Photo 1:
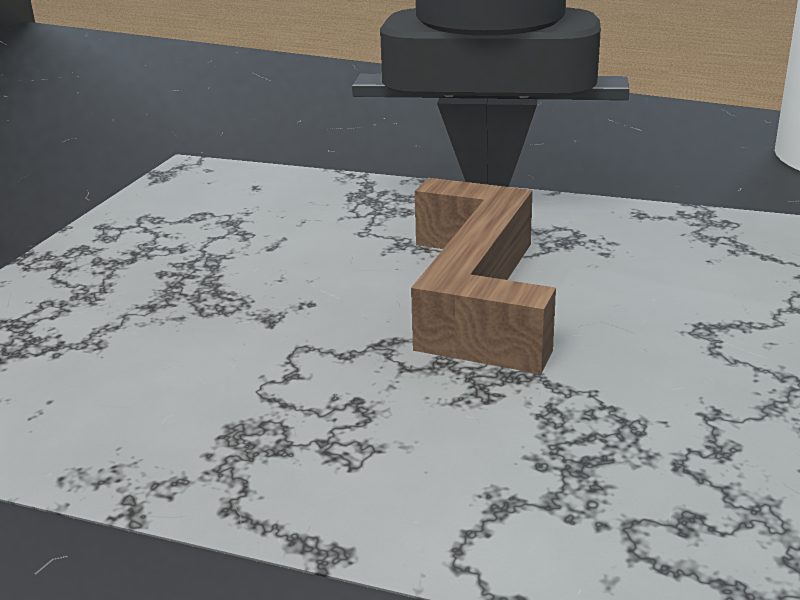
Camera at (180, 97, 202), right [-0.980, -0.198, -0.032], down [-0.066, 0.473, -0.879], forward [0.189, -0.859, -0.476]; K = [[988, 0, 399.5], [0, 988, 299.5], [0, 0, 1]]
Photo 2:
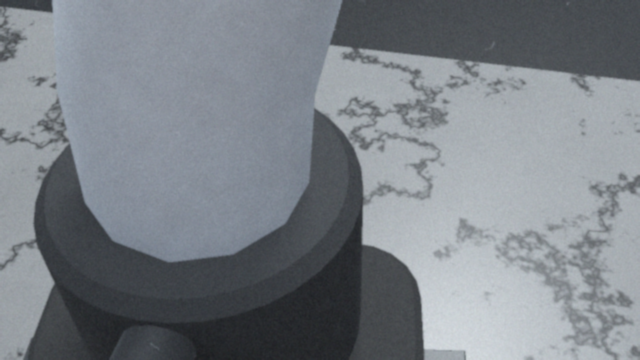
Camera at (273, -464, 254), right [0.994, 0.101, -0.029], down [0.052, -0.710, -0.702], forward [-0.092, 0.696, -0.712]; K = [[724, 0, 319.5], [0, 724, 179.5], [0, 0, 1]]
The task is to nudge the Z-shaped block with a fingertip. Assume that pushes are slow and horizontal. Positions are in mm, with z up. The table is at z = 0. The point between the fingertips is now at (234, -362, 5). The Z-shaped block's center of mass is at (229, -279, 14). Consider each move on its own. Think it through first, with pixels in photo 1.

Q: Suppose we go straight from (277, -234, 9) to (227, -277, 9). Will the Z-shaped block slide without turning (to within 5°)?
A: Center of mass: (477, 263)
Path: (342, 317) to (480, 276)
Looking along the push, its line passes 2 mm right of the center of mass.
The fingertip meets that side 52° from head-on, so it slides along it, and the force ends up right of the center of mass.
That turns it counterclockwise.
Answer: No.

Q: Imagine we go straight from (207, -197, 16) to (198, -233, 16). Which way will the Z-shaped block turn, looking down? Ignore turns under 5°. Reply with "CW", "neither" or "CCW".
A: Center of mass: (477, 263)
Path: (507, 365) to (541, 316)
Looking along the push, its line passes 40 mm right of the center of mass.
Pushing on the right turns it counterclockwise.
Answer: CCW

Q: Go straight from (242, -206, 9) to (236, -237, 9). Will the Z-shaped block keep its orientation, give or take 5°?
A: Center of mass: (477, 263)
Path: (414, 362) to (444, 320)
The line of the push goes through the center of mass.
That leaves almost no lever to turn it.
Answer: Yes.
